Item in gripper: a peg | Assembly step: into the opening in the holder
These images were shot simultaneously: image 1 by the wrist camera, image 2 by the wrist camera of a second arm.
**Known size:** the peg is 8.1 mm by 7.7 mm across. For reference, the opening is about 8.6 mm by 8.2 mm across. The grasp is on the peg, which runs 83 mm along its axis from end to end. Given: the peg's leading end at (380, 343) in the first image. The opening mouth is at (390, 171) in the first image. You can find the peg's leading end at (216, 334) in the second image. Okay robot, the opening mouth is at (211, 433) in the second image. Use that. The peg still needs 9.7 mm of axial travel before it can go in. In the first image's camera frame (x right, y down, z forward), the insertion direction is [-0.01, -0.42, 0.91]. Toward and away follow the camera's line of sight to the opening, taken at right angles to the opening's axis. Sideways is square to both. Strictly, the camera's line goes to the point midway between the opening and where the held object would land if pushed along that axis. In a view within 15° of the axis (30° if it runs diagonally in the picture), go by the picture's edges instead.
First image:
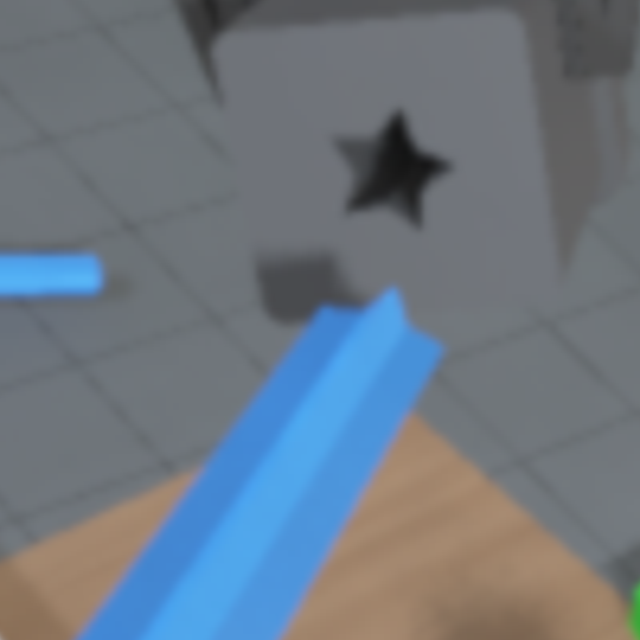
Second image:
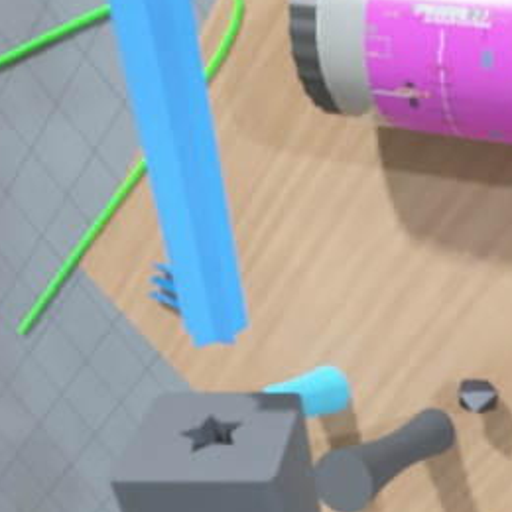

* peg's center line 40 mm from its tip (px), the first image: (205, 615)
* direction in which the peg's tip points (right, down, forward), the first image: [0.02, -0.42, 0.91]
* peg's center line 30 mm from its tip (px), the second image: (164, 82)
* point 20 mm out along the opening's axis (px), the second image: (172, 290)
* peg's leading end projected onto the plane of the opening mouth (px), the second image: (231, 397)
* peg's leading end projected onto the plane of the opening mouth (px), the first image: (406, 296)

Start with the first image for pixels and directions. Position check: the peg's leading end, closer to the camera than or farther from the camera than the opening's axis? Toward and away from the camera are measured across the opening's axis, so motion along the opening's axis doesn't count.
farther

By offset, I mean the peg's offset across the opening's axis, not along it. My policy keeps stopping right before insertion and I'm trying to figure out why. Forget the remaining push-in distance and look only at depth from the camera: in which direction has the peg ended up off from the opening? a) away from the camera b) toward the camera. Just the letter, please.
a

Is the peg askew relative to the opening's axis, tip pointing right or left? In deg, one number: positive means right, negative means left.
1

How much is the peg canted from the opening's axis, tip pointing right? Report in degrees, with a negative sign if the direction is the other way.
1

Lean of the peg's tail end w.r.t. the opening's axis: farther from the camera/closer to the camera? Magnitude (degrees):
farther, 1 degree

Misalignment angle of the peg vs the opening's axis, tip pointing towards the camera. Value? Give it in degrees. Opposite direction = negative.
1

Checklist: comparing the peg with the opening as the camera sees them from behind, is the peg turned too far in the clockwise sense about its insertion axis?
Yes

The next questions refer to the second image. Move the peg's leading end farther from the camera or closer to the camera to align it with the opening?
closer

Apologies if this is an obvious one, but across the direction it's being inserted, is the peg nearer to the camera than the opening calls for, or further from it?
further
